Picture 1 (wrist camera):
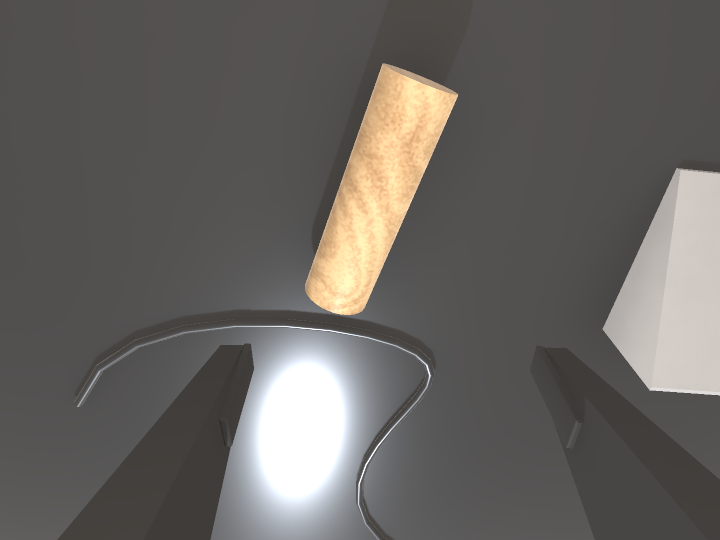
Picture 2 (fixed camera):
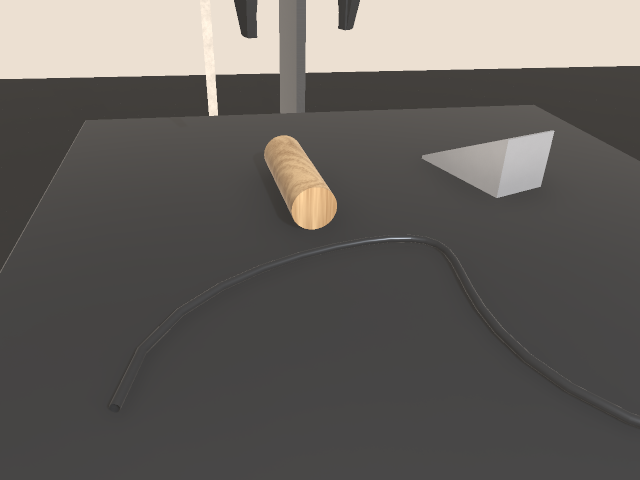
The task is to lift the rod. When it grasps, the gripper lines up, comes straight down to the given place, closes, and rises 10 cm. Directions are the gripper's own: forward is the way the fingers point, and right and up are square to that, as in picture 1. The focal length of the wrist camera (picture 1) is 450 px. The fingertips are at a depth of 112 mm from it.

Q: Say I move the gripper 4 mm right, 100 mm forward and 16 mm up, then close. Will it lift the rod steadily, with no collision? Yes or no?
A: No

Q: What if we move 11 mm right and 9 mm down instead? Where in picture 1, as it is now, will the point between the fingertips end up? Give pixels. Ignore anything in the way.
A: [431, 383]

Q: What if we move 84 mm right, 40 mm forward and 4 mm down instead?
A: [634, 289]

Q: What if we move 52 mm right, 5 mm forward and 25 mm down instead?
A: [567, 414]

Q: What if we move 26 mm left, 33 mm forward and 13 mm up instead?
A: [302, 249]

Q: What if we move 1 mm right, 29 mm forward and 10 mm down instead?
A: [387, 318]

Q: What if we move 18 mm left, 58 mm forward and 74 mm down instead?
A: [335, 397]

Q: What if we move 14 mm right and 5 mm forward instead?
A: [446, 345]

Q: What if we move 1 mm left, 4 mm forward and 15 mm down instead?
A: [384, 389]
